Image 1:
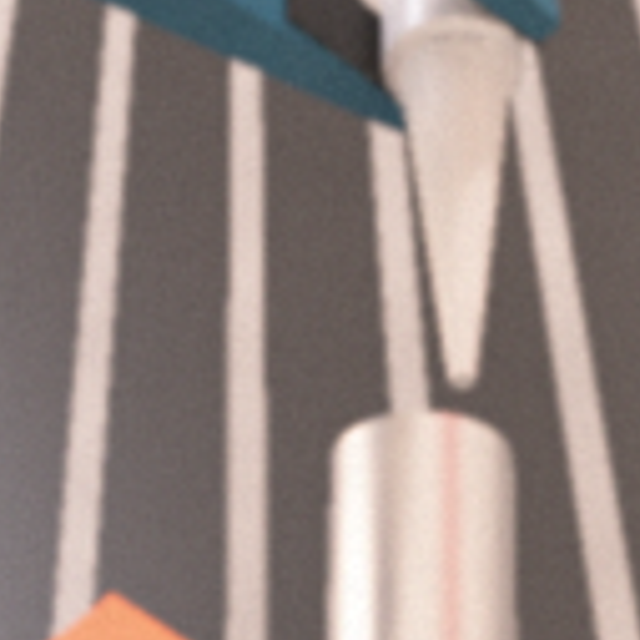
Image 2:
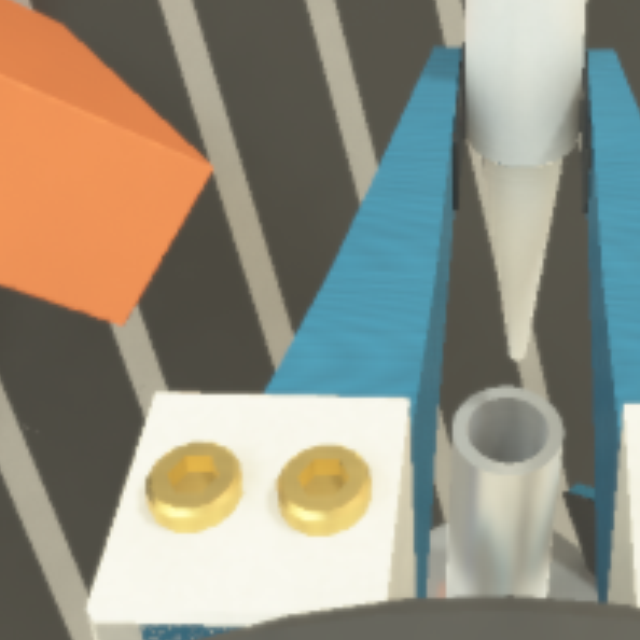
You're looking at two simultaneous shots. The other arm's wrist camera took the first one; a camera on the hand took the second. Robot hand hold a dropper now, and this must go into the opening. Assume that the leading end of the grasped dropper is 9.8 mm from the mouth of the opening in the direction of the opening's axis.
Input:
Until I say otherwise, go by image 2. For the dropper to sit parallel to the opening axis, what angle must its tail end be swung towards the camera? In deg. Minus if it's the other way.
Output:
1
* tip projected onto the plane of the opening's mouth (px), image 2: (513, 405)
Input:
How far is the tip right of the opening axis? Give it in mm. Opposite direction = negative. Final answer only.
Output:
0.5
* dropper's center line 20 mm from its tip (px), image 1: (458, 202)
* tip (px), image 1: (462, 380)
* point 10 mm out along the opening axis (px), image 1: (423, 362)
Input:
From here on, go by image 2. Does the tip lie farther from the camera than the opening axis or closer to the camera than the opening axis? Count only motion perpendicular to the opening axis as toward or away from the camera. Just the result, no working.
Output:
farther
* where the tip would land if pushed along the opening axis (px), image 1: (462, 478)
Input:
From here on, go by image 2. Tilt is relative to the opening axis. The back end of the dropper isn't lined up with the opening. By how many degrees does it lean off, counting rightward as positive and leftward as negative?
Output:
-2°
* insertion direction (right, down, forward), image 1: [0.00, 0.88, -0.48]
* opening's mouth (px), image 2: (507, 429)
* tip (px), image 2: (517, 354)
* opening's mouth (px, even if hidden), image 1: (422, 462)
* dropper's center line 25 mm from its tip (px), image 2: (520, 207)
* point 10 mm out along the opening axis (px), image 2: (511, 377)
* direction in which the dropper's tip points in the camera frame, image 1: [0.01, 0.86, -0.51]
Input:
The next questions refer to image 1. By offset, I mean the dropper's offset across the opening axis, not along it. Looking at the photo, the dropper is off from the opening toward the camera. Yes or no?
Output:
No
